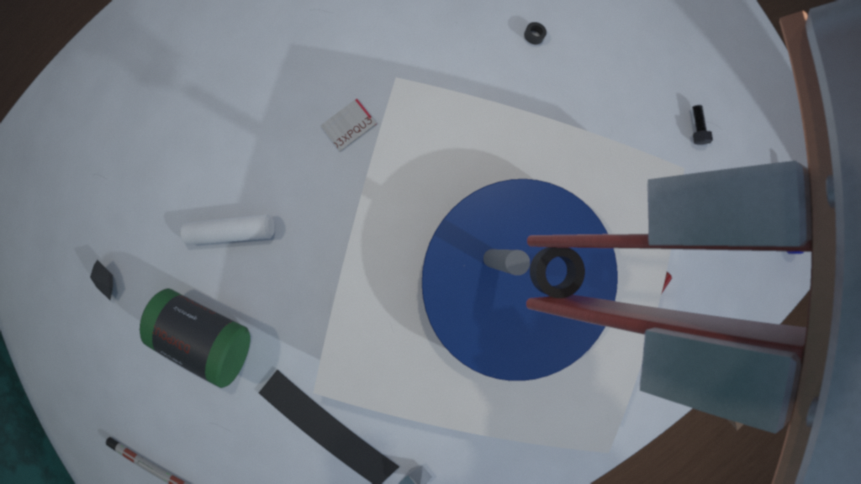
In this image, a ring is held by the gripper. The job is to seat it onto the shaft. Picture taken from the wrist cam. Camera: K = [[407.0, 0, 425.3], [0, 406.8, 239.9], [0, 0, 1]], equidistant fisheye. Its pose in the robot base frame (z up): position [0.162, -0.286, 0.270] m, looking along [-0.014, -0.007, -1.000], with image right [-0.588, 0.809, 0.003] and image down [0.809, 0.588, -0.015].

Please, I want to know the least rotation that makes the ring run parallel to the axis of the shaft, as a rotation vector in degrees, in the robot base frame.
[-1, -1, 0]
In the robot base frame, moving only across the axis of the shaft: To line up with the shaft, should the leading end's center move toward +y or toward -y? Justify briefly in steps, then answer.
Move to the right ≈ -8.4 mm, along [-0.59, 0.81, 0.00]
Move toward the bottom of the picture ≈ -2.1 mm, along [0.81, 0.59, 0.00]
y: -8.4 × 0.81 + -2.1 × 0.59 = -8.0 mm
Final answer: -y
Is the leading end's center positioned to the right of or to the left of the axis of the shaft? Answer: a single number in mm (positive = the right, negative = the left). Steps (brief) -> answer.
Leading end at (552, 270), shaft at (517, 262)
Gap along the axis ≈ 14.4 mm
Pushed straight on, it lands at (540, 268)
Its miss has a component of 22.7 px to the right
Scale that way ≈ 2.71 px/mm
Offset = 22.7 / 2.71 = 8.4 mm
Final answer: 8.4
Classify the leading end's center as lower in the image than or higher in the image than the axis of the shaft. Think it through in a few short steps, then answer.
Leading end at (552, 270), shaft at (517, 262)
Gap along the axis ≈ 14.4 mm
Pushed straight on, it lands at (540, 268)
Its miss has a component of 6.0 px toward the bottom of the picture
Scale that way ≈ 2.82 px/mm
Offset = 6.0 / 2.82 = 2.1 mm
Final answer: lower
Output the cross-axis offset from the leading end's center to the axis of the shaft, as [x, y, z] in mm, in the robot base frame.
[3.2, -8.0, 0.0]
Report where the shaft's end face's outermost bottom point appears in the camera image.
(517, 275)
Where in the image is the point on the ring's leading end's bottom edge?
(552, 295)
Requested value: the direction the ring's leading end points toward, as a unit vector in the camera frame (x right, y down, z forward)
[0.03, 0.02, 1.00]
